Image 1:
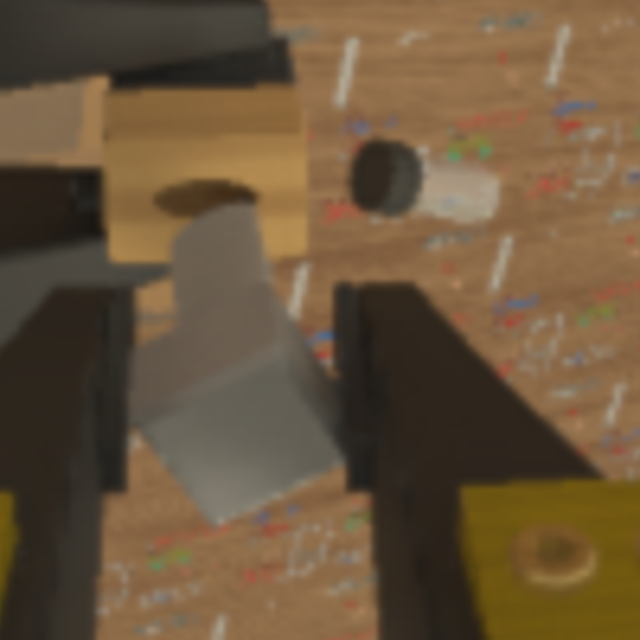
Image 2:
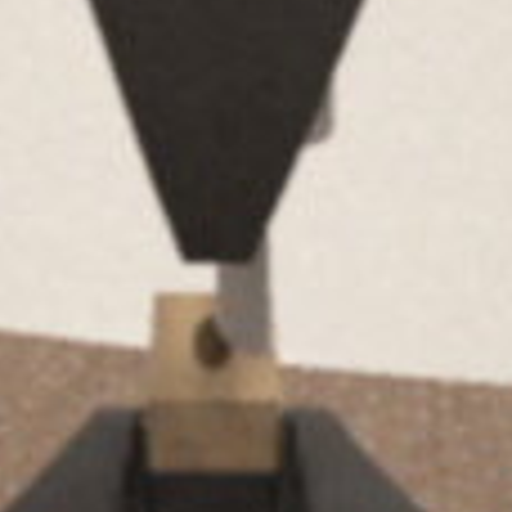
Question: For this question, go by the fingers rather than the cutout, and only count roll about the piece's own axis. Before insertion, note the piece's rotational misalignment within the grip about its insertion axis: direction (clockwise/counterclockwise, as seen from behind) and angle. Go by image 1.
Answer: Counterclockwise, 29°

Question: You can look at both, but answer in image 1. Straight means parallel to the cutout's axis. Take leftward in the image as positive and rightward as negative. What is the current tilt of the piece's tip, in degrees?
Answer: 3°

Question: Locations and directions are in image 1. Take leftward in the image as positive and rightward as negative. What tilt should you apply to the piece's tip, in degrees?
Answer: -3°

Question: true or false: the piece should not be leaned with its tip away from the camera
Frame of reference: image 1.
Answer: true

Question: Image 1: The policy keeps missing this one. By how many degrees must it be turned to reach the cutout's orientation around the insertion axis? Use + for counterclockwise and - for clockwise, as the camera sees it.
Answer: -29°

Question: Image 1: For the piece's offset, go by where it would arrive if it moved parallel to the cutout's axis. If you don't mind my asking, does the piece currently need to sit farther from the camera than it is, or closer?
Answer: closer
